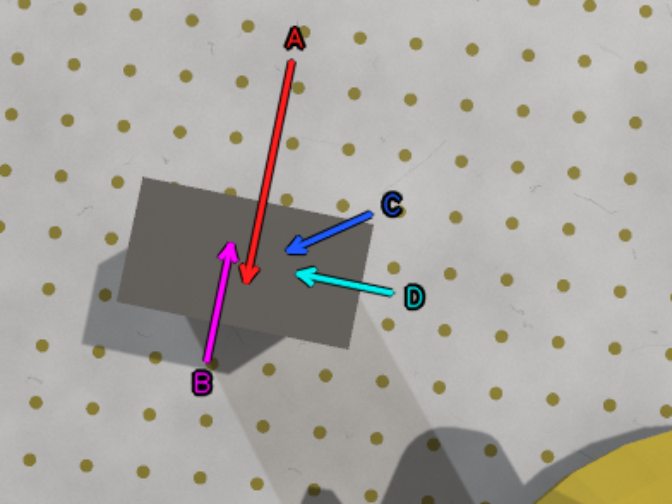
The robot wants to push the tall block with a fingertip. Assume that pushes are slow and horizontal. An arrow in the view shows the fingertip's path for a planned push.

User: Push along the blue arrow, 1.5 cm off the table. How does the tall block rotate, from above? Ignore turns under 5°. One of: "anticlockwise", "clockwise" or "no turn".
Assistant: clockwise
